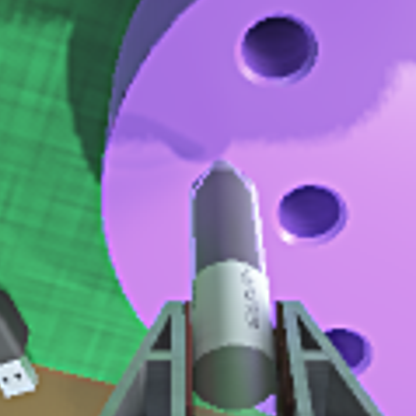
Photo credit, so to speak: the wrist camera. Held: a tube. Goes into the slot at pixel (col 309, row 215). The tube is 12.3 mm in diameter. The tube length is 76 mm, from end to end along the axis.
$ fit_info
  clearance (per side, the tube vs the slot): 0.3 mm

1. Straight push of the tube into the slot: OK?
No. Shift the tube 16 mm to the right and 17 mm further from the camera. Then slide it straight in.
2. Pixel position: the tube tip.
(220, 165)
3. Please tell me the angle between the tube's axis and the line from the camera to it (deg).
32
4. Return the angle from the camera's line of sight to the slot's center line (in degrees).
35
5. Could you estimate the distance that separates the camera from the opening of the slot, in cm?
21.1 cm
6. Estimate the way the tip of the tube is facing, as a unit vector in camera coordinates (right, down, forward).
[0.00, -0.46, 0.89]
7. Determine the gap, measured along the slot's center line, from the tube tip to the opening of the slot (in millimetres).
4
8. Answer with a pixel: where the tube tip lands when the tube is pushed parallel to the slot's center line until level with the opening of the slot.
(220, 153)
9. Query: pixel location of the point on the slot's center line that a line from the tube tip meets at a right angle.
(311, 228)
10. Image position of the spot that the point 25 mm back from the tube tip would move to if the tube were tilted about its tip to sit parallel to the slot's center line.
(225, 243)
